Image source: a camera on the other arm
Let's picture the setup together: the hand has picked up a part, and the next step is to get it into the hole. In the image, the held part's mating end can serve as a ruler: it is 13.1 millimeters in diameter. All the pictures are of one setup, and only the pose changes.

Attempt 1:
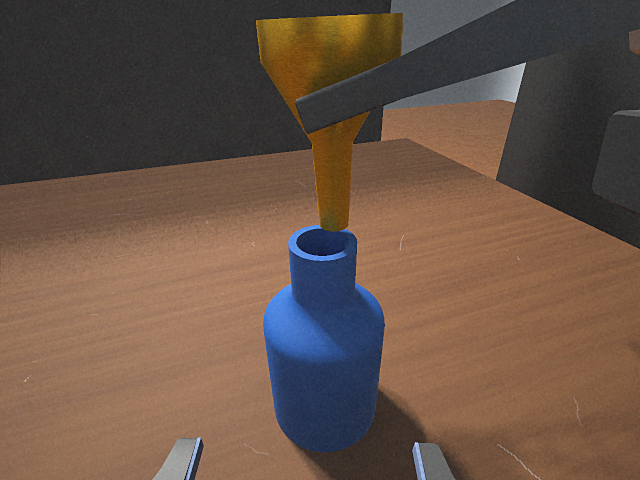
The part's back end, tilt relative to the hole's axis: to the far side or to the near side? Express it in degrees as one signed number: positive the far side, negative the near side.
-1
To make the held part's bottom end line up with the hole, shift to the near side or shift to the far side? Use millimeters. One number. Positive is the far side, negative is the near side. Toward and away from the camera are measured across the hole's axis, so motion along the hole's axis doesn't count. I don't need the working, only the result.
-5
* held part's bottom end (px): [334, 224]
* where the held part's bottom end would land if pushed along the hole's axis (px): [334, 234]
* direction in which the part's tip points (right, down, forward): [0.04, 0.85, 0.53]

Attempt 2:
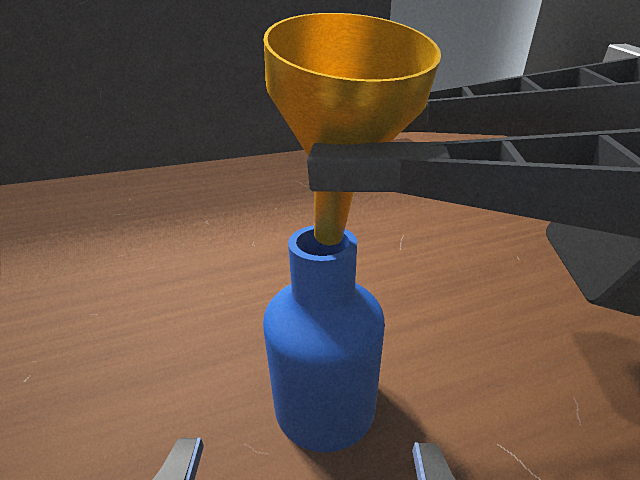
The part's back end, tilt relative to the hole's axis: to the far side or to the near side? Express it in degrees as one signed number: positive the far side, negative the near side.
-17
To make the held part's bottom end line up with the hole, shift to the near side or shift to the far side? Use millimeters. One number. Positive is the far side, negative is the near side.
-1
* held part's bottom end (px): [328, 234]
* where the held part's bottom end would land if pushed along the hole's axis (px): [328, 239]
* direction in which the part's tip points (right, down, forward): [-0.06, 0.66, 0.75]

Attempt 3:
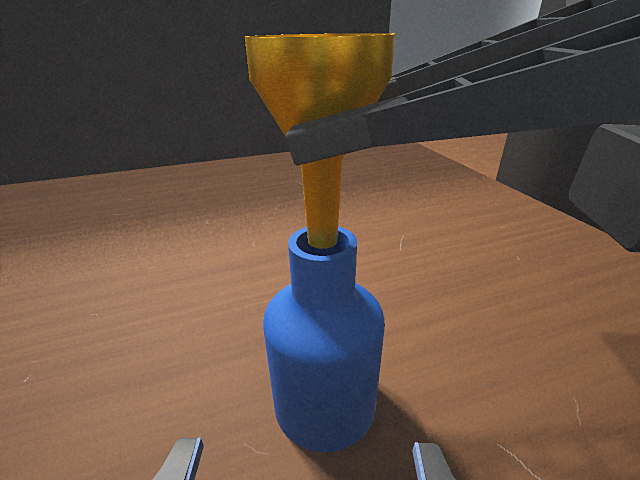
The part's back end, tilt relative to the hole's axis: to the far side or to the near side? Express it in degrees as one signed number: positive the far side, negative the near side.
0
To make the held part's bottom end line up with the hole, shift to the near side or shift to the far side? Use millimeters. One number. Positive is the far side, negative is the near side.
0
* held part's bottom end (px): [322, 240]
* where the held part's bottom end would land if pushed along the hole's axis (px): [322, 241]
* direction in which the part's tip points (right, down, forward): [0.02, 0.85, 0.52]

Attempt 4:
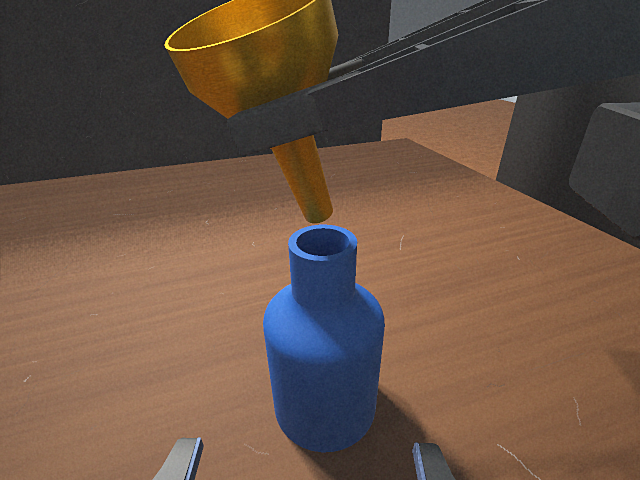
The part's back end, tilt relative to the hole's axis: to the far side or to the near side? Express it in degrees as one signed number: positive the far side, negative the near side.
-15
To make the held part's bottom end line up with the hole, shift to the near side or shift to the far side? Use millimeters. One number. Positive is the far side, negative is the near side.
-4
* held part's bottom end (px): [318, 212]
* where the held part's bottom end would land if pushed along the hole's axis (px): [319, 235]
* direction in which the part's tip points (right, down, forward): [0.26, 0.66, 0.70]

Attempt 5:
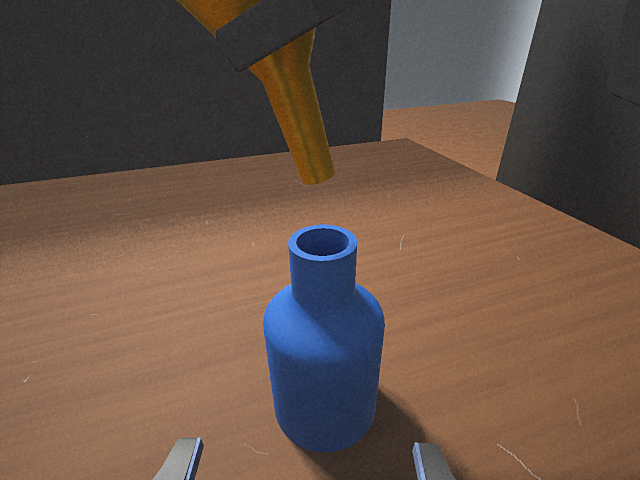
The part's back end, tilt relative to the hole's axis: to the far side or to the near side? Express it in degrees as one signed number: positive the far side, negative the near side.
-1
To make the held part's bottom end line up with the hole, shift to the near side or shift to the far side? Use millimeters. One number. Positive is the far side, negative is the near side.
5
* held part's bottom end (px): [318, 176]
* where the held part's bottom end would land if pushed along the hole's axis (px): [319, 248]
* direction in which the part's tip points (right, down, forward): [0.29, 0.81, 0.52]

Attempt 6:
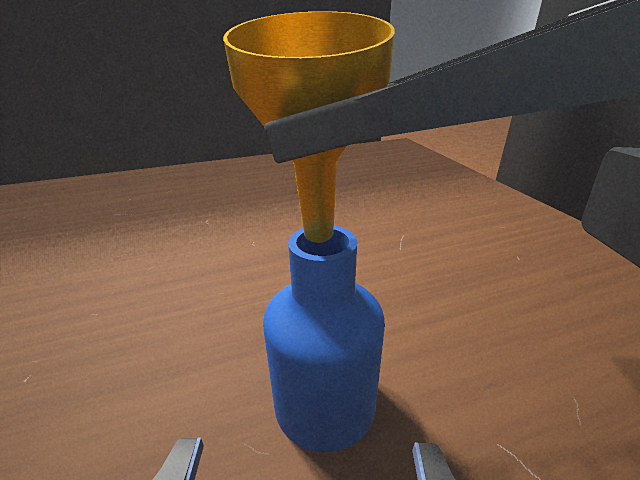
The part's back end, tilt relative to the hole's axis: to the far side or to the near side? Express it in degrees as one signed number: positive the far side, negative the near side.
-13
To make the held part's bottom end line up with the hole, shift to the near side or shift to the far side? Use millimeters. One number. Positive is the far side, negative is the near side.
-1
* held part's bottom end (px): [318, 232]
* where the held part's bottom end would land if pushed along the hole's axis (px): [318, 239]
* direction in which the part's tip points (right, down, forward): [0.03, 0.72, 0.70]

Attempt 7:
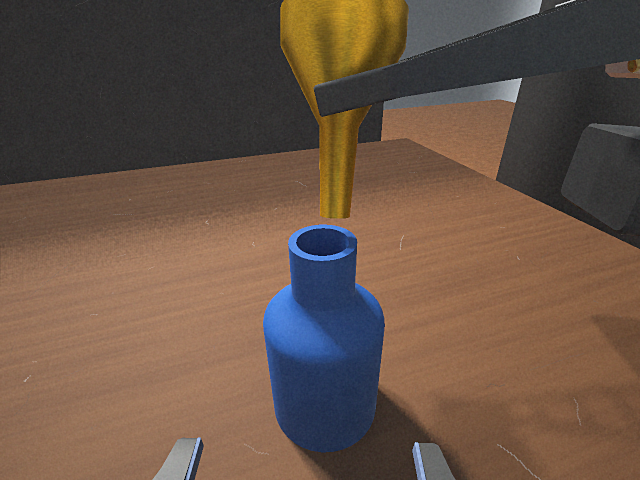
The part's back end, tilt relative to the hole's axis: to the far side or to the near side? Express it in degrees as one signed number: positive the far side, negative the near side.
17
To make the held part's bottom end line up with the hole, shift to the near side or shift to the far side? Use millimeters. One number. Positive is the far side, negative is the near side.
-3
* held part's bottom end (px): [334, 215]
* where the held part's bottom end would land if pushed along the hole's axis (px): [334, 236]
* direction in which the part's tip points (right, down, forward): [-0.03, 0.97, 0.24]
